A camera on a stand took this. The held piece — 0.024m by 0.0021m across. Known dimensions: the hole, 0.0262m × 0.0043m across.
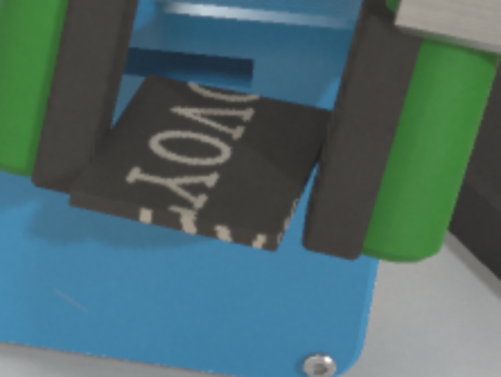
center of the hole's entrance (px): (150, 63)
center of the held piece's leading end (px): (240, 98)
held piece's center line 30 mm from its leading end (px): (175, 213)
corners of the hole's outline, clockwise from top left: (52, 39), (254, 59), (251, 87), (51, 67)
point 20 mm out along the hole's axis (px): (127, 145)
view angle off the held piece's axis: 29°
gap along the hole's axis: 7 mm
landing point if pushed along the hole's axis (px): (245, 70)
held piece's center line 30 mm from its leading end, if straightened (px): (211, 236)

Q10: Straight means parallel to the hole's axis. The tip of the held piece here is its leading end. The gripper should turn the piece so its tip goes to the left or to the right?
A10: So the tip goes to the left.

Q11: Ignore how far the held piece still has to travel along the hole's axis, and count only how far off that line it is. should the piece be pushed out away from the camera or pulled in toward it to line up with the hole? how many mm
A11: pushed out away from the camera, 2 mm

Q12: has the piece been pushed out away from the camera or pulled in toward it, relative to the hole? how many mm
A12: pulled in toward the camera, 2 mm

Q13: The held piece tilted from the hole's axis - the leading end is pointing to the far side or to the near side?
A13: far side

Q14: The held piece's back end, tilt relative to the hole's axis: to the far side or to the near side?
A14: near side

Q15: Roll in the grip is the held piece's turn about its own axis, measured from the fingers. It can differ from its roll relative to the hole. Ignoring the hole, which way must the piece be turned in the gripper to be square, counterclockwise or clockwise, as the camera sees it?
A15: It must be turned clockwise in the gripper.

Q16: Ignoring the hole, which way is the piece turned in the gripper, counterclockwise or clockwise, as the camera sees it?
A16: It's turned counterclockwise in the gripper.

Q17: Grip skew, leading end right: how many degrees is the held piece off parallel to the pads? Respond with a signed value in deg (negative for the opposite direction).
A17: 7

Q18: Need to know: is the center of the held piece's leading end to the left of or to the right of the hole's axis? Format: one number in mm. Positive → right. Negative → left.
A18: 12
